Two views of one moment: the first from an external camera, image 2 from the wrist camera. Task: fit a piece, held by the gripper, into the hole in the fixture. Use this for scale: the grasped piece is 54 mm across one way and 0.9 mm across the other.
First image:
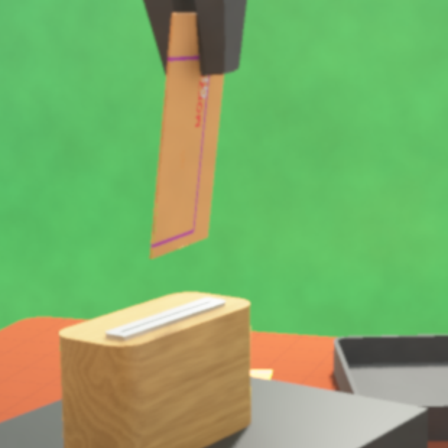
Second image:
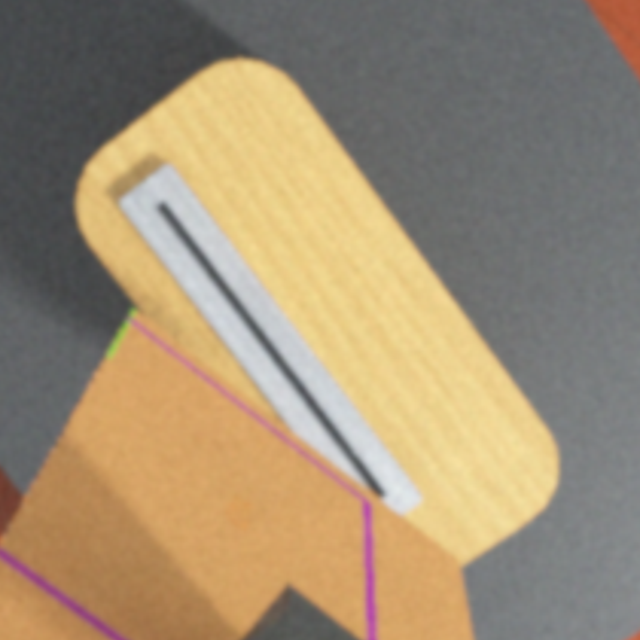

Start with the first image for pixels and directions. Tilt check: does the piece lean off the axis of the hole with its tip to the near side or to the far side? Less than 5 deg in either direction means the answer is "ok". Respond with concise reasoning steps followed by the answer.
If it were straight, the piece would be seen about 79° from end-on
It's seen about 79° from end-on
Its back end leans 79 - 79 = 0°
Answer: ok
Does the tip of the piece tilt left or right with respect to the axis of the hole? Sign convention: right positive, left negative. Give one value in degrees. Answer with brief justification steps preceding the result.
Tip at (180, 247)
50 mm back along its center line: (192, 113)
If it were straight, that would be at (177, 113)
The difference has a component of 15.8 px right
At about 2.74 px/mm, that's 15.8 / 2.74 = 5.8 mm
Its back end leans asin(5.8 / 50) = 7° that way, so its tip points left
Answer: -7
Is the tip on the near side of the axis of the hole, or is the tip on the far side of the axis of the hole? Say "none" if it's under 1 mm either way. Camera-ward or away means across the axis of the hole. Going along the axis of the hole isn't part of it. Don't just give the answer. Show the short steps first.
Tip at (180, 247), hole at (167, 315)
Gap along the axis ≈ 24.8 mm
Pushed straight in, it lands at (181, 312)
Its miss has a component of 3.2 px to the far side
Scale that way ≈ 0.64 px/mm
Offset = 3.2 / 0.64 = 5.0 mm
Answer: Far side
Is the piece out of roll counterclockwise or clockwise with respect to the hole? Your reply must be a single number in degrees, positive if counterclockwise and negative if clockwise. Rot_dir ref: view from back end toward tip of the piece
14
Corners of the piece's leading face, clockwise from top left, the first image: (151, 258), (204, 237), (206, 238), (153, 258)
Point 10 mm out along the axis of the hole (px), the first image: (167, 289)
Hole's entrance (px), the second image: (273, 353)
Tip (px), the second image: (297, 438)
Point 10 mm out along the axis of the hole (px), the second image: (272, 367)
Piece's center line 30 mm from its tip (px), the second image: (288, 537)
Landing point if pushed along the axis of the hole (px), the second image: (296, 395)
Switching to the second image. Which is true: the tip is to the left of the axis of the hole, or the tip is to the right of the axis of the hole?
Right
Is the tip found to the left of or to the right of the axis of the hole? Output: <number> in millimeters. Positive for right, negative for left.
3.5
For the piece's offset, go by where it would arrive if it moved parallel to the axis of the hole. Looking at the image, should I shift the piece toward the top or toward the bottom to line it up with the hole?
Shift it toward the top of the image.
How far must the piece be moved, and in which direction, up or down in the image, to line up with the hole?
6.3 mm up
